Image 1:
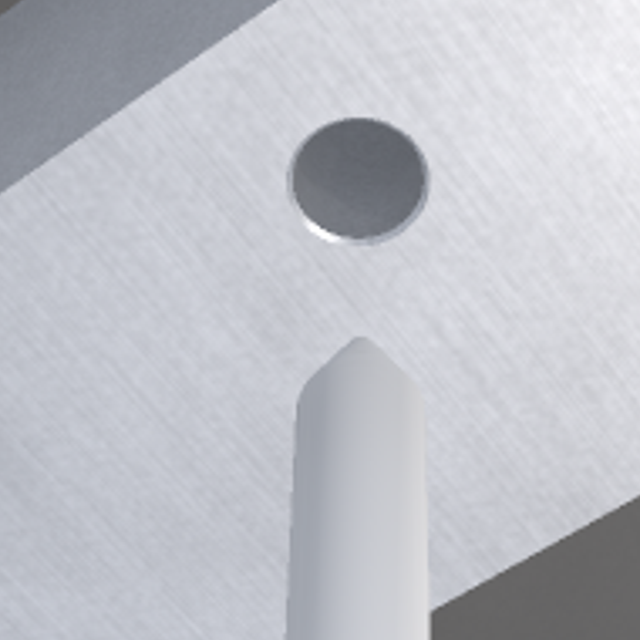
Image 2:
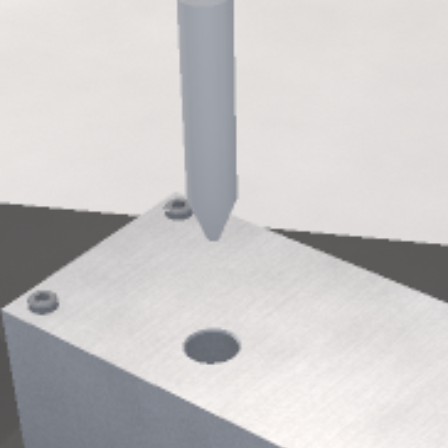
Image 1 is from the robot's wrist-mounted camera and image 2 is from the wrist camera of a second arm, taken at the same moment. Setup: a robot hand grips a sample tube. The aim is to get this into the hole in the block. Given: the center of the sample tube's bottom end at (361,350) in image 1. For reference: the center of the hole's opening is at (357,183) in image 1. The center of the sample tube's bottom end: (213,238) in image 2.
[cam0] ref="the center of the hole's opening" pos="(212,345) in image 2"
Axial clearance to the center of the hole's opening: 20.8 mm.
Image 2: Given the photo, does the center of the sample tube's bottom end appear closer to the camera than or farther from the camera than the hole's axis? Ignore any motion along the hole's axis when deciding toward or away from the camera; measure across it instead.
farther

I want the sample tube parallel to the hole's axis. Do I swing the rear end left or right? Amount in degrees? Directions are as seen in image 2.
0°
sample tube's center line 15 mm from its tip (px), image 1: (359,480)
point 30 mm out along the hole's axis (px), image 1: (354,414)
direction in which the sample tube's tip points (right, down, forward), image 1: [0.03, -0.65, 0.76]
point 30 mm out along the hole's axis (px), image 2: (206,189)
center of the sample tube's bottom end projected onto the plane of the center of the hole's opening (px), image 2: (217,343)
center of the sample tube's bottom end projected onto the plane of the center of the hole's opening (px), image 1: (363,195)
